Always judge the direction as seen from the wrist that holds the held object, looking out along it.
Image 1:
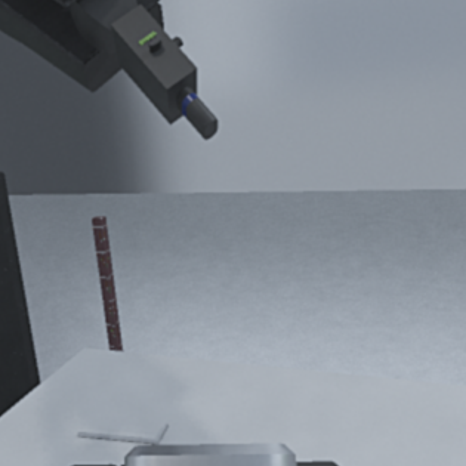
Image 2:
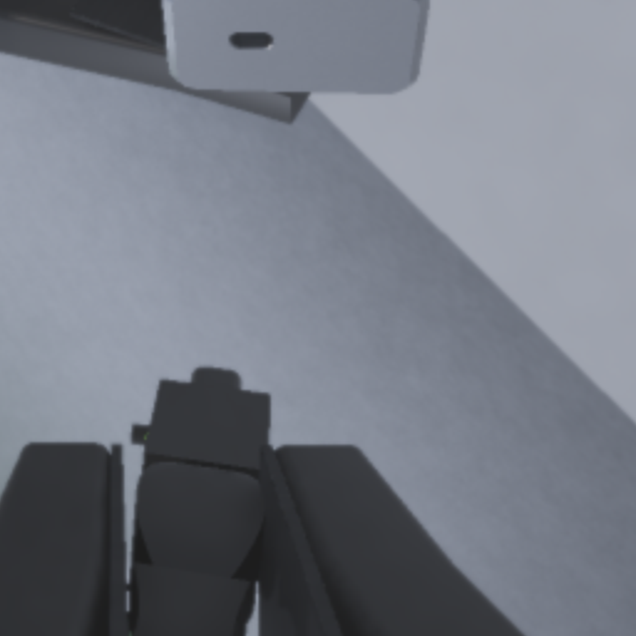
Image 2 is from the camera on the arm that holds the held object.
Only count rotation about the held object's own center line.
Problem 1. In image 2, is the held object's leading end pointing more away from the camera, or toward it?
away
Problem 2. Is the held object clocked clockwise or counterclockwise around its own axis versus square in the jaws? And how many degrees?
4 degrees clockwise
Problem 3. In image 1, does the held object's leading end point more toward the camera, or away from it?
toward
